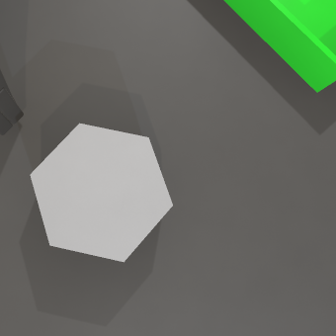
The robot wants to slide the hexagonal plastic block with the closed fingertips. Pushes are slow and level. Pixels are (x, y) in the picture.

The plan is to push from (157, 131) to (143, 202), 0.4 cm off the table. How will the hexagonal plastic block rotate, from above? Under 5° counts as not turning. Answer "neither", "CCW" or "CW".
CW
